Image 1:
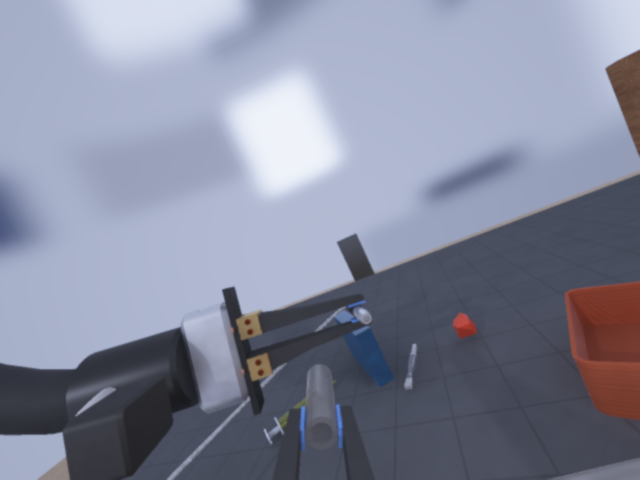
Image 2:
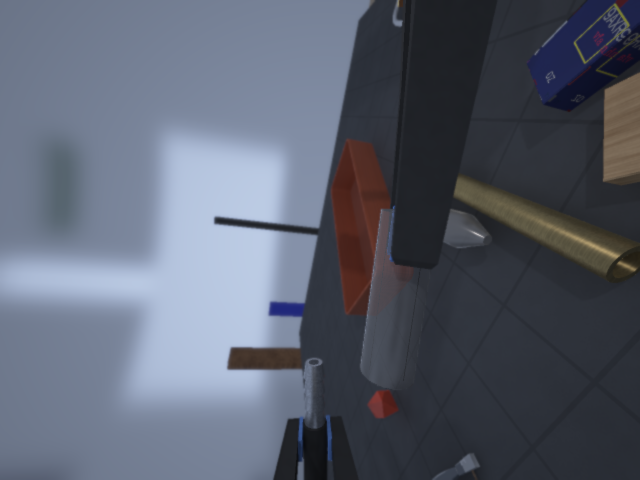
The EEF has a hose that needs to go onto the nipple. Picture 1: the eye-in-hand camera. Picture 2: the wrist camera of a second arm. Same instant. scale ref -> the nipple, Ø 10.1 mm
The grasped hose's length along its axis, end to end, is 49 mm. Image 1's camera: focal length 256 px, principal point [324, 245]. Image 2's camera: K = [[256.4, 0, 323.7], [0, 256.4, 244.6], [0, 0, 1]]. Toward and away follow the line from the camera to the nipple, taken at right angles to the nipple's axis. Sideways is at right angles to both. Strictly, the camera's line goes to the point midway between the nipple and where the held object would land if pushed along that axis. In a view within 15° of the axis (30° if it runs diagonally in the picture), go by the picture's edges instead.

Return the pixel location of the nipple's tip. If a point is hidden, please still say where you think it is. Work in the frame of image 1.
[366, 318]

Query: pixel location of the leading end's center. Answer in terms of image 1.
[319, 375]

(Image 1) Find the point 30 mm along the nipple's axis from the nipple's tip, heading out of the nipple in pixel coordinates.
[376, 327]

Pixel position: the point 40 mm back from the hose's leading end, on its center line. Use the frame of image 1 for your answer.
[320, 419]

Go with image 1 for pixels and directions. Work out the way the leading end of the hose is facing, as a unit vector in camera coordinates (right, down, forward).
[-0.04, -0.04, 1.00]

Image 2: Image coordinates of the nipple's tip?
[314, 362]

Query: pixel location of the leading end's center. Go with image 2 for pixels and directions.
[386, 373]

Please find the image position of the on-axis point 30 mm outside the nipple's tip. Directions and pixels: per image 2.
[313, 299]

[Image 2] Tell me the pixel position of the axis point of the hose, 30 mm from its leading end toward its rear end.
[400, 277]

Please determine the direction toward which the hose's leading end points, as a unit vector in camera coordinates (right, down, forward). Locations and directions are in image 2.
[-0.11, 0.99, 0.09]

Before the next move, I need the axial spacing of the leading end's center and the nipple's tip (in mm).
17.9 mm

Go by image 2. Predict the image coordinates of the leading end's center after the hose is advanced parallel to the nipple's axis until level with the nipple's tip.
[386, 430]

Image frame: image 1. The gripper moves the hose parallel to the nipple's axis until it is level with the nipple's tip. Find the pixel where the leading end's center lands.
[318, 365]

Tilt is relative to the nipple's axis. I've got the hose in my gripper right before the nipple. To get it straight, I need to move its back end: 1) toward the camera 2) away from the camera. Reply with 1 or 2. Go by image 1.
1

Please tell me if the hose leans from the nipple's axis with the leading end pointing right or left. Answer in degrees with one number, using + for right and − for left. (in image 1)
4

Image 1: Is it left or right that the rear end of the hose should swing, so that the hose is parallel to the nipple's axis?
Right

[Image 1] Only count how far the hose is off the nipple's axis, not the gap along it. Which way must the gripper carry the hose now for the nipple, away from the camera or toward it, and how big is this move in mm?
Toward the camera, 16.3 mm.
